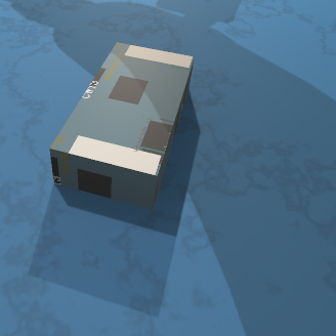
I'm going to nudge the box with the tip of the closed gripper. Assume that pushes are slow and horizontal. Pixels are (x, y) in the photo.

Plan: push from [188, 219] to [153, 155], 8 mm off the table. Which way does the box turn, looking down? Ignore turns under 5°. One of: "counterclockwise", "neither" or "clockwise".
clockwise
